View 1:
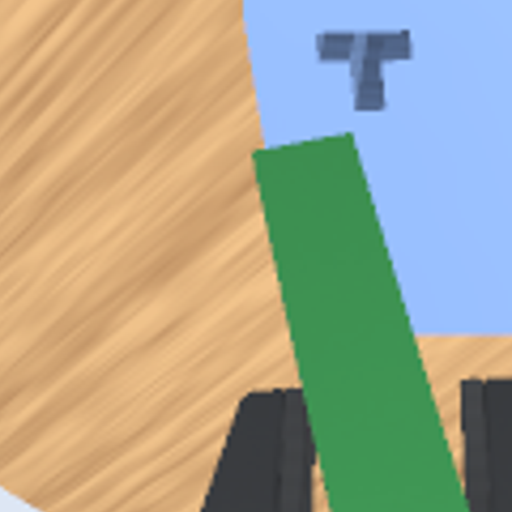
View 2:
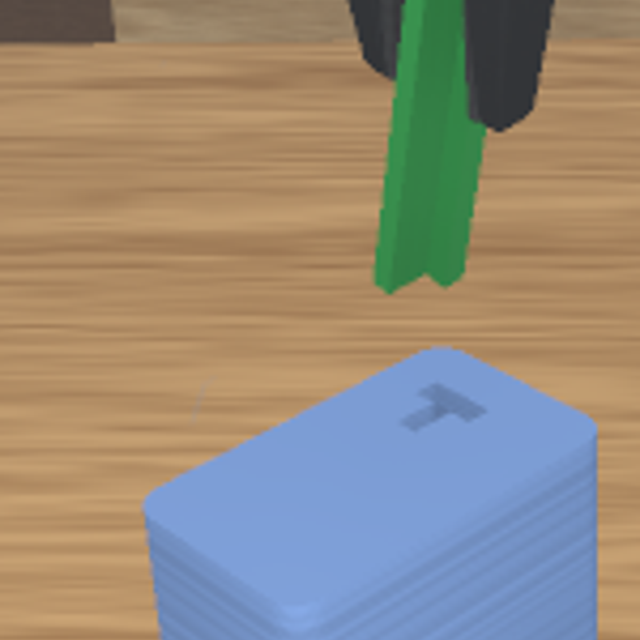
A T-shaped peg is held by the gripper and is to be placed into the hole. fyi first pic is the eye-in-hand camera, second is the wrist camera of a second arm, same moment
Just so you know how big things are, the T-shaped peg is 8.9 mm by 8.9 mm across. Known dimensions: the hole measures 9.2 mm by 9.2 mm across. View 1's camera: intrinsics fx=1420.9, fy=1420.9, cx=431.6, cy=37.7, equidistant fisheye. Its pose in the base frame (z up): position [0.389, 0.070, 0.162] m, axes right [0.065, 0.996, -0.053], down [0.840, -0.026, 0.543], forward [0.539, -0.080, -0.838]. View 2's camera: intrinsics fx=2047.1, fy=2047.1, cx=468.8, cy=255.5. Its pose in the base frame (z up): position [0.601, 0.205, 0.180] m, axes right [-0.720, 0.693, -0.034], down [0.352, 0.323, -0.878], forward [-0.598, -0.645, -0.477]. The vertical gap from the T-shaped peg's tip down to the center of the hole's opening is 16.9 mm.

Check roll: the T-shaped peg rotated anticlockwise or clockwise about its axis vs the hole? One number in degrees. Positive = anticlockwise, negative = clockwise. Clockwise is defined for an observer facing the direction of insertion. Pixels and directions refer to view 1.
0.0
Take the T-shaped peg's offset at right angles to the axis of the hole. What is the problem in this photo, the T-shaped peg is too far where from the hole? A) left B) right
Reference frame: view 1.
A
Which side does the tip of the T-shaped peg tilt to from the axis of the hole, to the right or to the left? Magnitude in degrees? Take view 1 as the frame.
Left, 16.5 deg
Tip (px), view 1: (306, 177)
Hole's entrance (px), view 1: (366, 71)
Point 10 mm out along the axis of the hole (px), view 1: (356, 133)
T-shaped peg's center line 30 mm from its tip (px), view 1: (375, 439)
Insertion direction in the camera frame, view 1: [0.05, -0.54, 0.84]
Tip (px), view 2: (408, 274)
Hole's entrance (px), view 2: (434, 411)
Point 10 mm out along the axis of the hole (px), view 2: (431, 338)
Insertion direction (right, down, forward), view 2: [0.03, 0.88, 0.48]
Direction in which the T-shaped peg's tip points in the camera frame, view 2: [-0.12, 0.73, 0.67]
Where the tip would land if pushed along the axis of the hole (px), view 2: (415, 398)
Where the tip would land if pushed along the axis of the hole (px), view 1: (328, 69)
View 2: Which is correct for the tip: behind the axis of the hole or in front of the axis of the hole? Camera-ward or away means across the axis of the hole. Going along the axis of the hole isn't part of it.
Behind
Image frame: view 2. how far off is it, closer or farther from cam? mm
farther, 3.0 mm
